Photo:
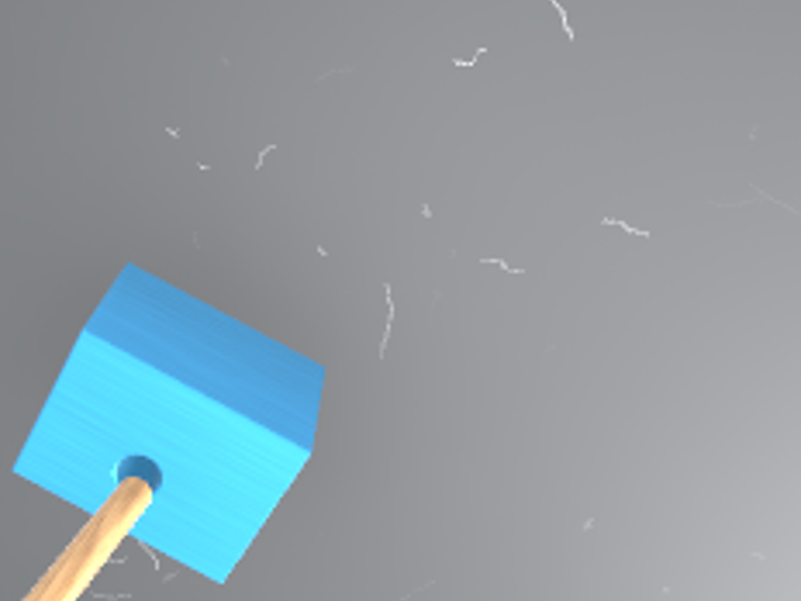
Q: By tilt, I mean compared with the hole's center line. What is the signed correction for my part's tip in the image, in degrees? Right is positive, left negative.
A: -10°

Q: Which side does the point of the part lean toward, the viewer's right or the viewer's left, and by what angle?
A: The viewer's right, 10°

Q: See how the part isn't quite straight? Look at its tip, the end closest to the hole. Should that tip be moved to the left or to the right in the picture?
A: Left

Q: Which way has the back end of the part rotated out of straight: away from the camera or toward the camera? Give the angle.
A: Away from the camera, 6°
